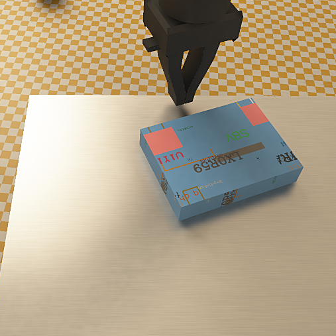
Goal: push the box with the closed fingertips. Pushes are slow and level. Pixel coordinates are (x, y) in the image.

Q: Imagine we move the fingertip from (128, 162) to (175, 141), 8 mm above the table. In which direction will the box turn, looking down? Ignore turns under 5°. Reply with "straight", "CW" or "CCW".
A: CW
